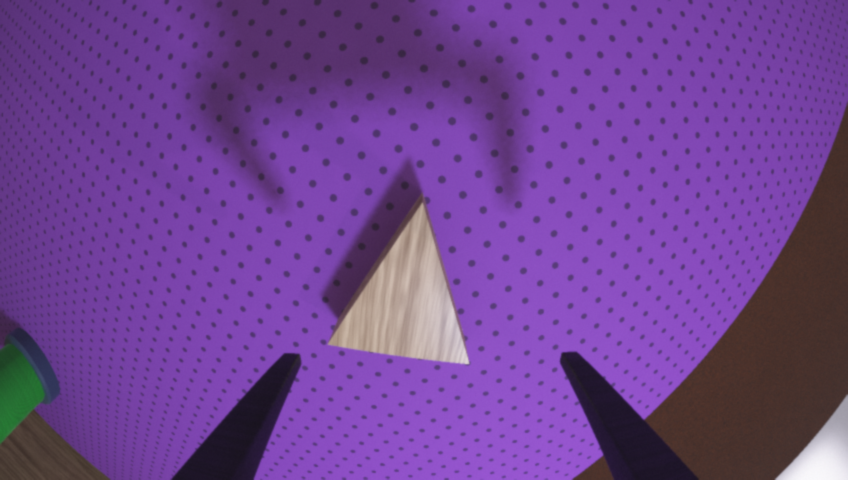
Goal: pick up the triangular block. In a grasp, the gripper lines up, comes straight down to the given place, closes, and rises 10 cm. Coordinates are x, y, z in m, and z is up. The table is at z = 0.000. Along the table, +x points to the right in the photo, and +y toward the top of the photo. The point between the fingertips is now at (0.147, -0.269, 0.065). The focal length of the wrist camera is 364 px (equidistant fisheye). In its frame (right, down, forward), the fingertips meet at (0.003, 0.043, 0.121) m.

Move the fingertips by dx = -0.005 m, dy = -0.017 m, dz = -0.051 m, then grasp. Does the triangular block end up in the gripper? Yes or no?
Yes

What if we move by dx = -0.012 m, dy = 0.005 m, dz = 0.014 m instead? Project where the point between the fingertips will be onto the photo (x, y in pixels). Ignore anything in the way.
(394, 377)

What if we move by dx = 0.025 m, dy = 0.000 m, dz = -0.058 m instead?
(479, 290)

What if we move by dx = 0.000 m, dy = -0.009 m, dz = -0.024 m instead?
(430, 346)

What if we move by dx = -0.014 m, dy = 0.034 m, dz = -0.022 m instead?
(393, 249)
